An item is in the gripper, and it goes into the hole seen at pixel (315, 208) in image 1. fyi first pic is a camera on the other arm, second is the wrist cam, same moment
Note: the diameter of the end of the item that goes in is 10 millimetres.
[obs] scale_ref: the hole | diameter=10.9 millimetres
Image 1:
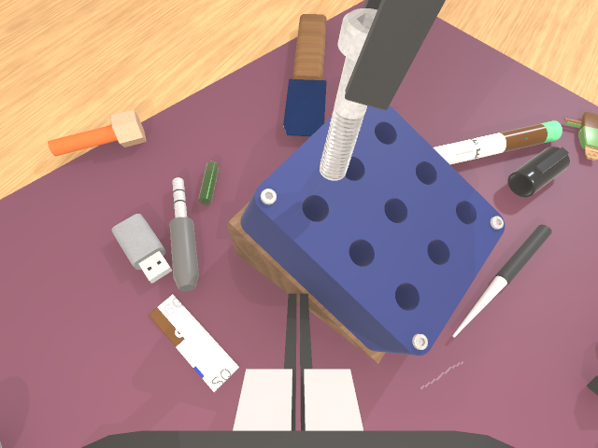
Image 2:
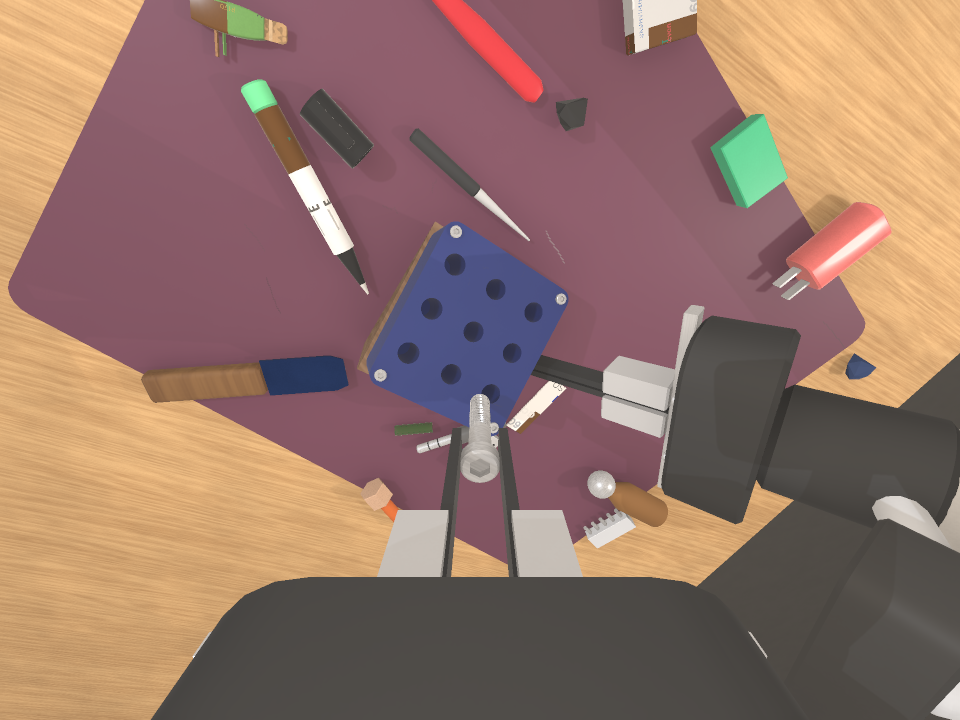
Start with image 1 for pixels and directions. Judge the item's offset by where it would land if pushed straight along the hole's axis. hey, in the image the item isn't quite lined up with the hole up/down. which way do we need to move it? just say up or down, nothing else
down

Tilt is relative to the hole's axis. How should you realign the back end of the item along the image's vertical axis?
Tilt it down

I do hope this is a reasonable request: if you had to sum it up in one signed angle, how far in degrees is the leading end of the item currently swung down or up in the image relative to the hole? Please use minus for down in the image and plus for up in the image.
-20°

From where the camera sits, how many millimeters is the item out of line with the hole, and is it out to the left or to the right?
2 mm, to the right

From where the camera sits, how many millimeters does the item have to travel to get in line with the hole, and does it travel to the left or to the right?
2 mm, to the left

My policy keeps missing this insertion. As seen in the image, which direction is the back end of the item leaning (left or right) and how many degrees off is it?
Left, 9 degrees

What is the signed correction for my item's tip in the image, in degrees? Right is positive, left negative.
-9°
